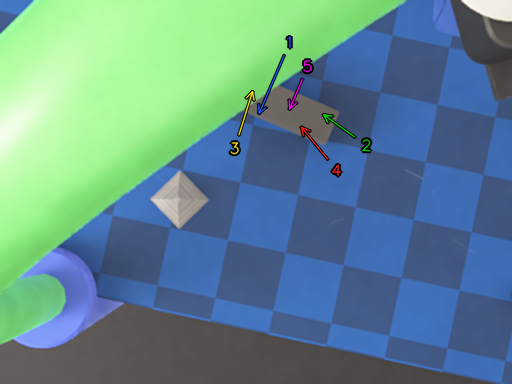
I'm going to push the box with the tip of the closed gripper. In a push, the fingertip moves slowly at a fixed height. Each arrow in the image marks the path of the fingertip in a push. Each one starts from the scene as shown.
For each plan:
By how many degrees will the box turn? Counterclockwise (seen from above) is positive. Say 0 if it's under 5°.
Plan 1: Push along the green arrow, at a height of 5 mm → 13
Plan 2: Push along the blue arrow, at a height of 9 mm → 41
